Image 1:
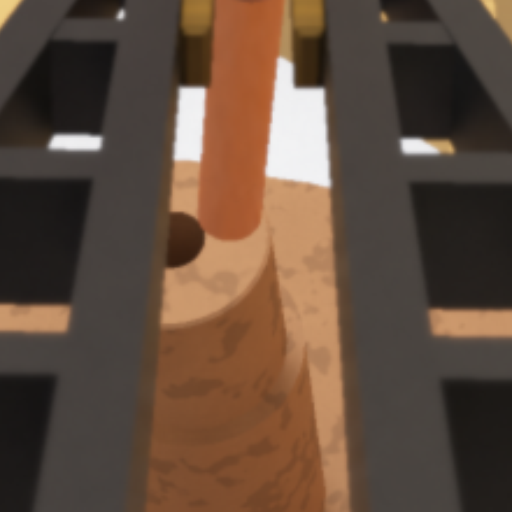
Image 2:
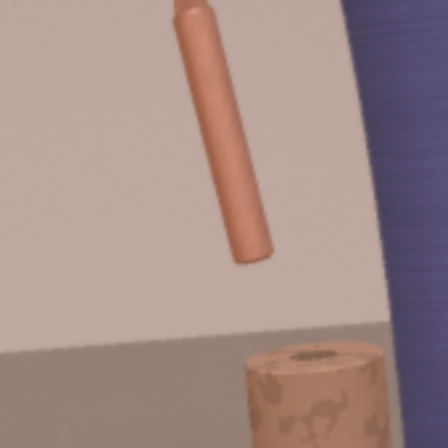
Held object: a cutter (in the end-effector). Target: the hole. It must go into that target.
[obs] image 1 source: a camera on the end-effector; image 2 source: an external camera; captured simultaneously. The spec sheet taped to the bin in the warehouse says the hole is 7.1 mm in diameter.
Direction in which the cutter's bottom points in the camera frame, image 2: [0.26, 0.94, 0.21]
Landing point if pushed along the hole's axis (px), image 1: (242, 292)
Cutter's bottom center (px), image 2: (254, 260)
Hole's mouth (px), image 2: (313, 355)
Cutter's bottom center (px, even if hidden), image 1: (229, 217)
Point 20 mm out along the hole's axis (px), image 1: (148, 129)
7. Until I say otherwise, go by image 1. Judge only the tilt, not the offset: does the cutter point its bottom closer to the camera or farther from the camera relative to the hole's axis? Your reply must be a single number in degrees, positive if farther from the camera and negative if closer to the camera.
2
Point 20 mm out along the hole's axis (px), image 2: (300, 222)
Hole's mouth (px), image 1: (172, 239)
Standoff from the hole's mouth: 14.2 mm
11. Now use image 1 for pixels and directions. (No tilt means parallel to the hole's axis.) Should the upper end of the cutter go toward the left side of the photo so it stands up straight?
Yes
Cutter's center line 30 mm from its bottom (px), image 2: (205, 65)
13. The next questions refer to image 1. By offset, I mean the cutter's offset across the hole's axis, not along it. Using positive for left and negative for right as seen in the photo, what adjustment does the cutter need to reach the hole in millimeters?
+6.1 mm
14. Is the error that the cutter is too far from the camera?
No
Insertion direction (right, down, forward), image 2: [0.12, 0.96, 0.24]
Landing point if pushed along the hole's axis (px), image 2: (264, 351)
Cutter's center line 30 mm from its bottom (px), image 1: (245, 28)
